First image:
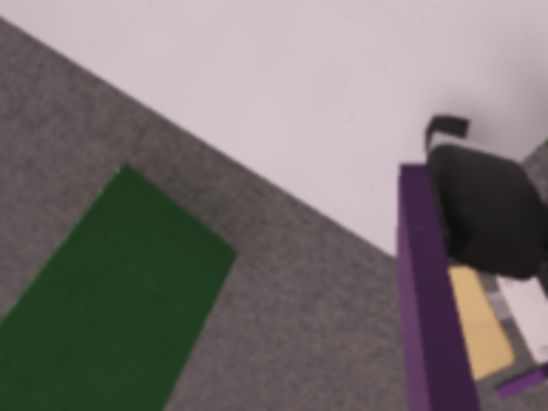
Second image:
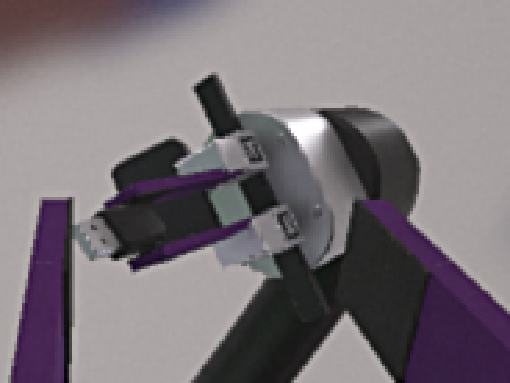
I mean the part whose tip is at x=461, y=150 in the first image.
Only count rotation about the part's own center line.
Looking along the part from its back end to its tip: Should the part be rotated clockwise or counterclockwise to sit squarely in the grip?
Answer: Counterclockwise
